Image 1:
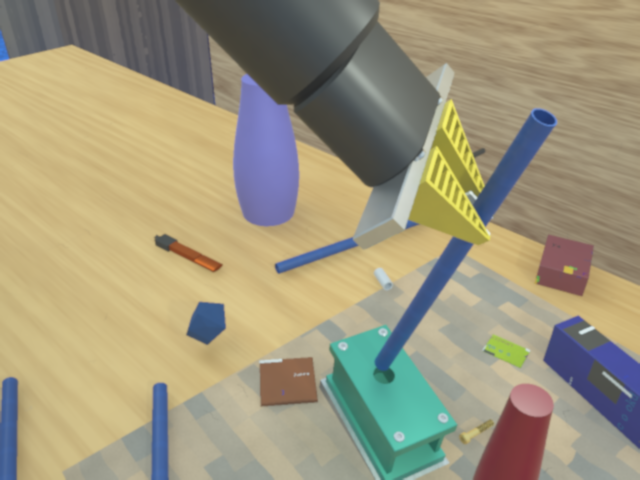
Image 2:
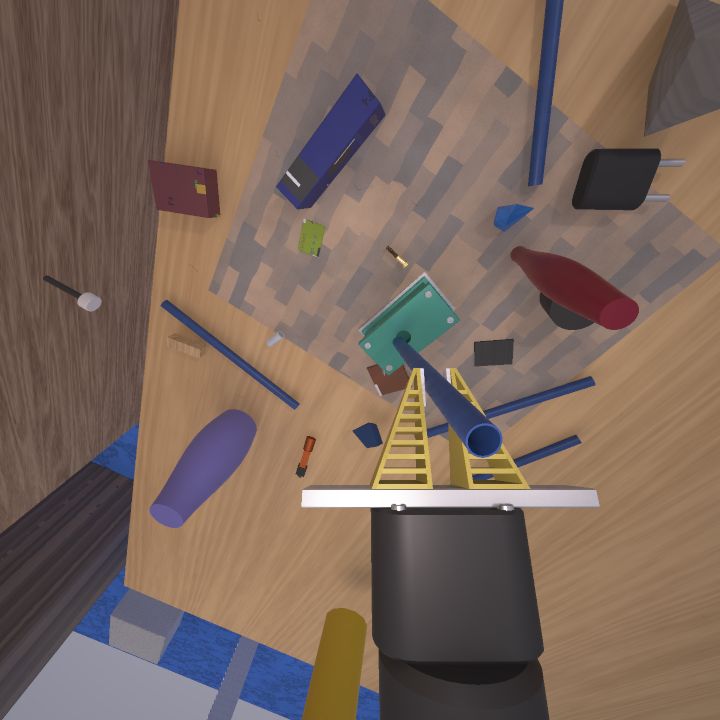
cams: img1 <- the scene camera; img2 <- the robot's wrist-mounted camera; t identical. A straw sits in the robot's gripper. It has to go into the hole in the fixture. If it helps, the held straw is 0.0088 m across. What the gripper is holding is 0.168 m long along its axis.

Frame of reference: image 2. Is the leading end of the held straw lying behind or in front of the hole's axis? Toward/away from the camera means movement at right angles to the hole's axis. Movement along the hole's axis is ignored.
behind
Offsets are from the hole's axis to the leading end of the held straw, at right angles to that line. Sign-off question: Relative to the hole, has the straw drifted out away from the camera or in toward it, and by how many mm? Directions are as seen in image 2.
Out away from the camera, 2 mm
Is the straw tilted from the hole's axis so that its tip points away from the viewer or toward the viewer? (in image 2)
away
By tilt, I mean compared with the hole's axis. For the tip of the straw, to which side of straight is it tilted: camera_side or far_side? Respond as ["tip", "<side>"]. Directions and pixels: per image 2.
["tip", "far_side"]
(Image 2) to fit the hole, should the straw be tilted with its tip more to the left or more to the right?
right
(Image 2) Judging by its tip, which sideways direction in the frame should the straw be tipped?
Right
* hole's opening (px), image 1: (384, 374)
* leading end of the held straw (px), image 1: (382, 363)
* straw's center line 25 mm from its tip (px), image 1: (397, 339)
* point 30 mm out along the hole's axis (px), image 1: (391, 338)
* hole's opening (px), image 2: (403, 337)
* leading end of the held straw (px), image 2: (398, 342)
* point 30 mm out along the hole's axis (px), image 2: (405, 352)
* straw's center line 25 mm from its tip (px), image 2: (402, 347)
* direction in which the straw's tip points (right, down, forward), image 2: [0.00, -0.20, 0.98]
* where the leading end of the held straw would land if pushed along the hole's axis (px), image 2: (398, 340)
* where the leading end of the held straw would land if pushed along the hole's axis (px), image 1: (381, 367)
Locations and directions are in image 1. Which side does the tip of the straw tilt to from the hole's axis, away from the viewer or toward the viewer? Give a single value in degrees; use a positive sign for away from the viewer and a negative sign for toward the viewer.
6
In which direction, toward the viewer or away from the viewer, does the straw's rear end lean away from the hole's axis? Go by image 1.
toward
